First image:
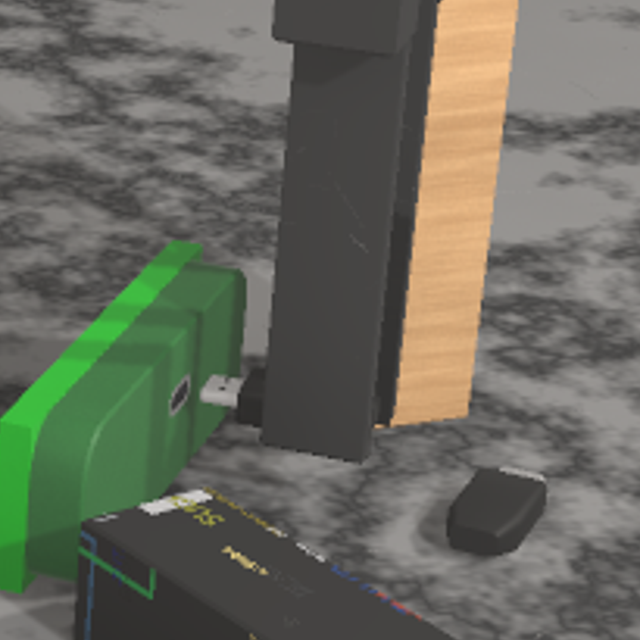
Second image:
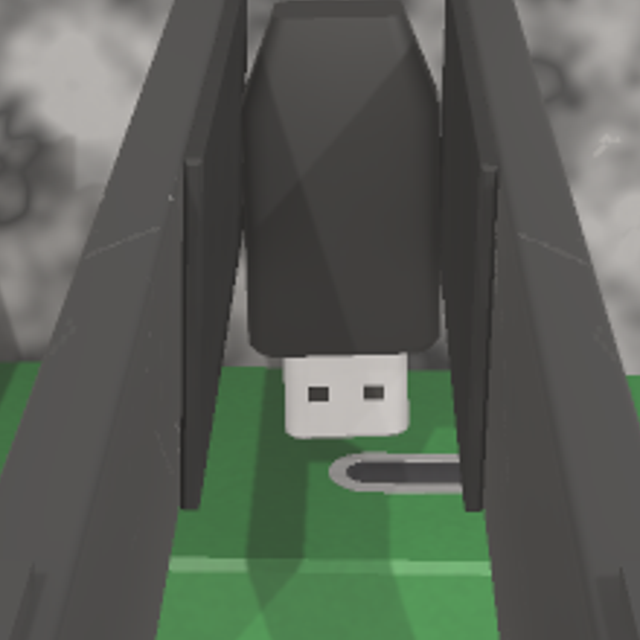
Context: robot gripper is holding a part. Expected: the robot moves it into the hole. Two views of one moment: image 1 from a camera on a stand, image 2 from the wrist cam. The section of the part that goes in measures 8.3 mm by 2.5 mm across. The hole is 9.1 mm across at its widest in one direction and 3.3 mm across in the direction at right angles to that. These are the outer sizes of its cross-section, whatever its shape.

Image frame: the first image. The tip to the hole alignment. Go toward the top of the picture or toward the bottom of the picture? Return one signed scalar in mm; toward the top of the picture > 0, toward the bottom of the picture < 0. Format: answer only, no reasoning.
-2.2

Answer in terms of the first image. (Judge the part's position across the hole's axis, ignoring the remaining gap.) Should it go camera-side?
Yes.

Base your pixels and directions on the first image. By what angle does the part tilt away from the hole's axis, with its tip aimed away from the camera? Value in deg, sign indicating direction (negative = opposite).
-2

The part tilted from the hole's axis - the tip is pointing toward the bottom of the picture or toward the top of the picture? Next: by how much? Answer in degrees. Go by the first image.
Down, 1°

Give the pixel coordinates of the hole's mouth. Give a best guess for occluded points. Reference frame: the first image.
(179, 395)

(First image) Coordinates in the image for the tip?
(205, 387)

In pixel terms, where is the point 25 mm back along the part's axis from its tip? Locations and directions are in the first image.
(347, 412)

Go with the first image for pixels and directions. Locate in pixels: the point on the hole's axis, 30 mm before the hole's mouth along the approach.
(348, 428)

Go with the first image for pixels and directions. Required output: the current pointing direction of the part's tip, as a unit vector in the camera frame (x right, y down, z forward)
[-0.92, -0.17, 0.36]

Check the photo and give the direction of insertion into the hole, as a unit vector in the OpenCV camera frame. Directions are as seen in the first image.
[-0.90, -0.19, 0.40]

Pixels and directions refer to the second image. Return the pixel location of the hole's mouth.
(412, 473)

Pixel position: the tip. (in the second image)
(347, 430)

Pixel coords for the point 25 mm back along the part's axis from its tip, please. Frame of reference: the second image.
(339, 78)

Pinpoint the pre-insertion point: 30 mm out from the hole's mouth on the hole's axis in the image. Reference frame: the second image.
(428, 53)

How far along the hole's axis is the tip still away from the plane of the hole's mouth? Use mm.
3.3 mm

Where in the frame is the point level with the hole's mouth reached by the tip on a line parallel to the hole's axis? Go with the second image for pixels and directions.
(345, 474)

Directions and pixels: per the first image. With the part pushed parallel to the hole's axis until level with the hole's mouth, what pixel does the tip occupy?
(187, 384)
